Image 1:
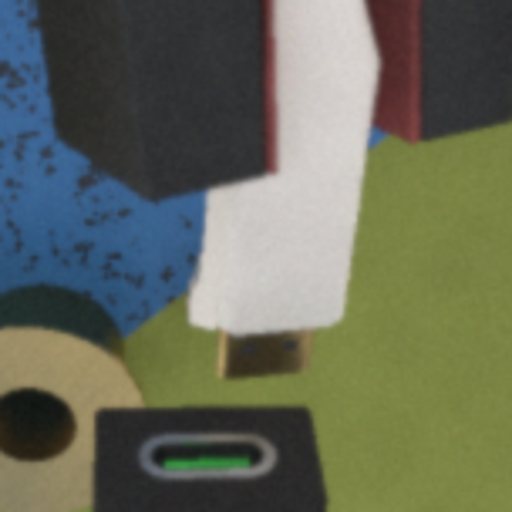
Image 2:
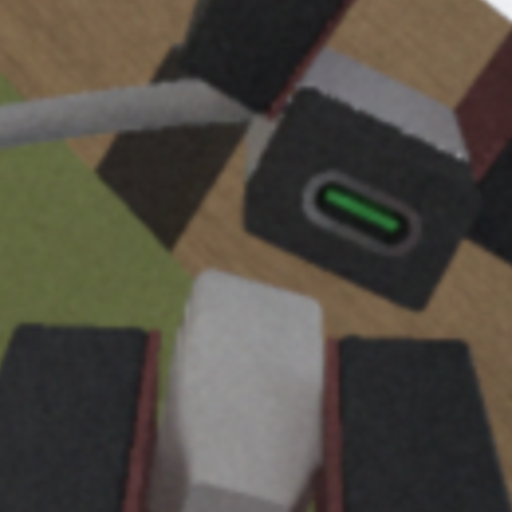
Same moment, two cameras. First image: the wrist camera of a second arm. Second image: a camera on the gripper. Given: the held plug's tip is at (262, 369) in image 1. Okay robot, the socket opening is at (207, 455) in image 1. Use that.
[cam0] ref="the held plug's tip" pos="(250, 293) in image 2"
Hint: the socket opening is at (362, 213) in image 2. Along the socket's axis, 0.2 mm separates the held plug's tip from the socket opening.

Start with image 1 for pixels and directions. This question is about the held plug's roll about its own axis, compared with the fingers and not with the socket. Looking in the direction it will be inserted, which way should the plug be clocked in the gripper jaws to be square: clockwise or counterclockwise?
Counterclockwise

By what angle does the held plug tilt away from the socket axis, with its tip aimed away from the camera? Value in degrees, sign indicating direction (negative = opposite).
1

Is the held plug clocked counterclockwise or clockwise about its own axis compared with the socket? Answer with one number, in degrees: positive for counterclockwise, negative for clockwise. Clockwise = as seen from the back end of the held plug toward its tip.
10

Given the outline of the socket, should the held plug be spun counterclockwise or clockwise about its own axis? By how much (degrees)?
Clockwise, 10 degrees

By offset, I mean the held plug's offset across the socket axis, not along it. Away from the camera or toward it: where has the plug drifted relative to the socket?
Away from it
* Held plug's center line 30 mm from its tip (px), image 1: (298, 53)
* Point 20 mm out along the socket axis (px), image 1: (221, 240)
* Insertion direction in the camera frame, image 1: [-0.08, 0.89, 0.45]
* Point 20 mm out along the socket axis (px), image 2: (375, 317)
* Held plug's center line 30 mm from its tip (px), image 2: (235, 475)
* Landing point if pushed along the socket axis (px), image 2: (250, 292)
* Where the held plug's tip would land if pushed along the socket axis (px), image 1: (262, 371)

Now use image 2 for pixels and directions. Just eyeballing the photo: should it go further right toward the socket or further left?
It should go further right.

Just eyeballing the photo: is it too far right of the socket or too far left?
It's too far left.

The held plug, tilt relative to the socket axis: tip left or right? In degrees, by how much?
Right, 1 degree

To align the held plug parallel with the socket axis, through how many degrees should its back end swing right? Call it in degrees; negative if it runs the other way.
1
